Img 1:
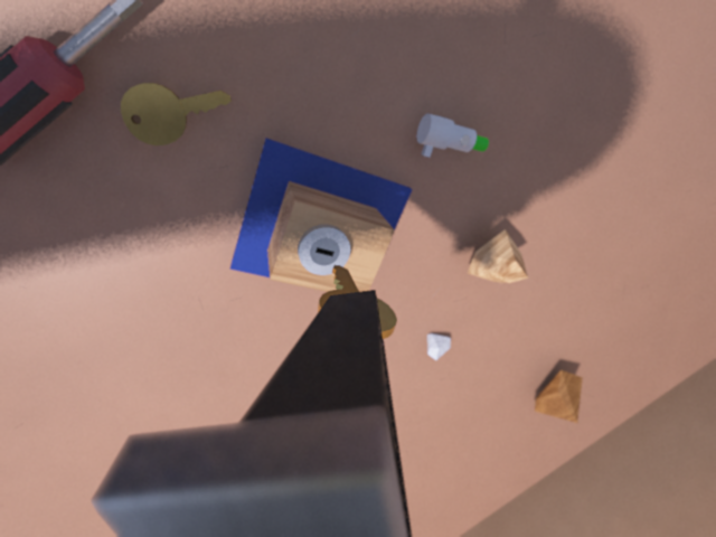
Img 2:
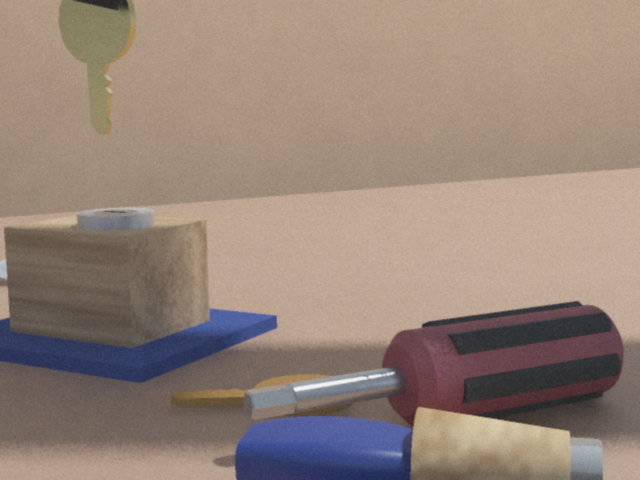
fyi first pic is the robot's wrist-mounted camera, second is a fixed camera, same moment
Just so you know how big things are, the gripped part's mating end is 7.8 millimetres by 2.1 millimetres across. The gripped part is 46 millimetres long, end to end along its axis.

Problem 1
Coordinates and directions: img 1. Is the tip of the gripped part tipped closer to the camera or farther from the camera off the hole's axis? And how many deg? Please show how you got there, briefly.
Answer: If it were straight, the gripped part would be seen about 29° from end-on
It's seen about 29° from end-on
Its tail end leans 29 - 29 = 0°
Final answer: 0°

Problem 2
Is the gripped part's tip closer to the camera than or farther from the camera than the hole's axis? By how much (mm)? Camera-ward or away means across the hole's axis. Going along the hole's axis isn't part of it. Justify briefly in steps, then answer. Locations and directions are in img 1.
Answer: Img 1: tip at (336, 267), hole at (324, 252)
Img 2: tip at (104, 134), hole at (115, 212)
Let g be the gap along the axis, d the offset away from img 1's camera, and s the offset to the right in img 1
s ≈ 2.1 mm
In img 1 it looks 7.3 mm out along the axis: 0.44 g + 0.9 d - 0.01 s = 7.3
In img 2 it looks 23.7 mm out along the axis: 0.99 g + 0.11 d = 23.7
Solving: g = 24.4 mm, d = -3.8 mm
Final answer: 3.8 mm closer

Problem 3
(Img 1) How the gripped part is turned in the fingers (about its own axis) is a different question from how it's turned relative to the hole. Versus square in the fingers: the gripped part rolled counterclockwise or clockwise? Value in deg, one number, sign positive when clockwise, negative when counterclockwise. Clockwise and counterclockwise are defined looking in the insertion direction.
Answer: 24
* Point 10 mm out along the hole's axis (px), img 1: (328, 261)
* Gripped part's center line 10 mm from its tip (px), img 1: (341, 279)
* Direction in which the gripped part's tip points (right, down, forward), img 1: [-0.24, -0.44, 0.86]
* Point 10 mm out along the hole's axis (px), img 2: (113, 179)
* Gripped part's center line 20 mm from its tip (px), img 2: (99, 67)
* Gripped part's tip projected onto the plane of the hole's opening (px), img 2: (108, 213)
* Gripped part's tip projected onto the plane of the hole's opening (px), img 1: (326, 243)

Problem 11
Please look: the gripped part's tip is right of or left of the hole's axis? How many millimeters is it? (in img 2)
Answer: 2.2 mm left

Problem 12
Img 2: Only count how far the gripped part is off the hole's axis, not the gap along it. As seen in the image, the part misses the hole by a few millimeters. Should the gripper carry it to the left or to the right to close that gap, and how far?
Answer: To the right, 2.2 mm
